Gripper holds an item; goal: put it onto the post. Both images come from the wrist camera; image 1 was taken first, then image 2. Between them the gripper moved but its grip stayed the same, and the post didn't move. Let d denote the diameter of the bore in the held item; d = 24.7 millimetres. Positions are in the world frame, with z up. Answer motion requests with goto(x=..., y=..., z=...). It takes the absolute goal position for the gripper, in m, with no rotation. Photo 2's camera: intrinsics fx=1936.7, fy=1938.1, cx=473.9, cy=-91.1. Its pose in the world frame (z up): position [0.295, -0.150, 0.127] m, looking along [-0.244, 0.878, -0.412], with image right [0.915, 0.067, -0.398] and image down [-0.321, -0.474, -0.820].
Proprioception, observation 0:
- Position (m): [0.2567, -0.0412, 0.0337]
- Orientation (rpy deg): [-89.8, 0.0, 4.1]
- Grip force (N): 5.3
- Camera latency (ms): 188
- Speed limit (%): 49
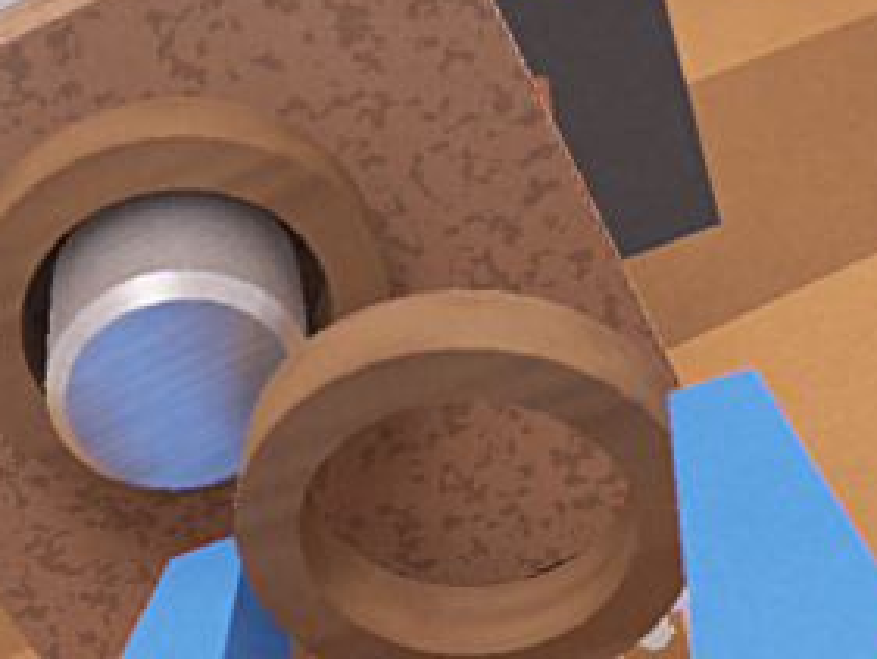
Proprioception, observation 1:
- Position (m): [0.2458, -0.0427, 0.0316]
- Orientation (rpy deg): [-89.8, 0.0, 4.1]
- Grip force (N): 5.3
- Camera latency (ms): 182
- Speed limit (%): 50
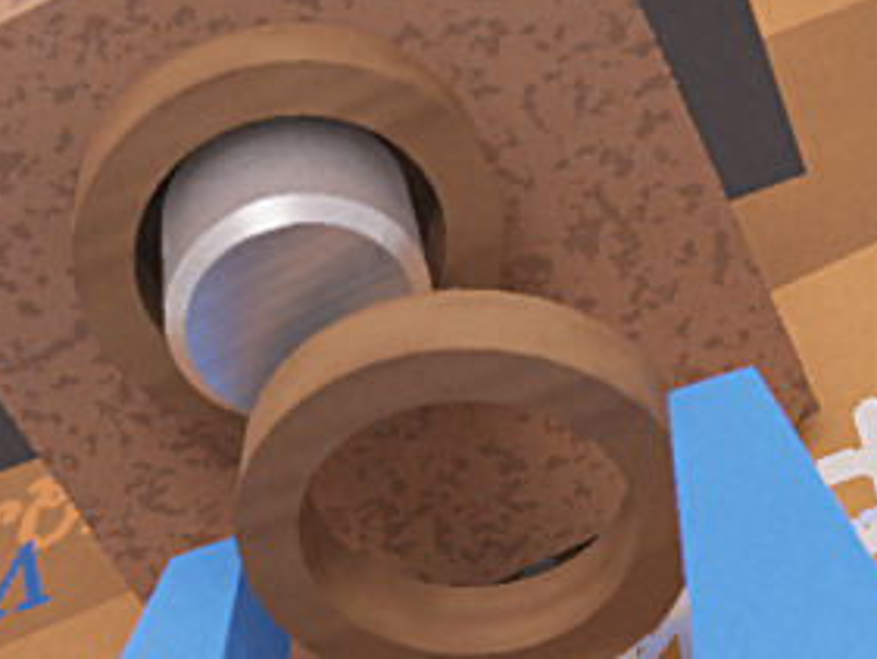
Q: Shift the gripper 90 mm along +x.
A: goto(x=0.3358, y=-0.0427, z=0.0316)
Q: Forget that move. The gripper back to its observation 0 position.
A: goto(x=0.2567, y=-0.0412, z=0.0337)
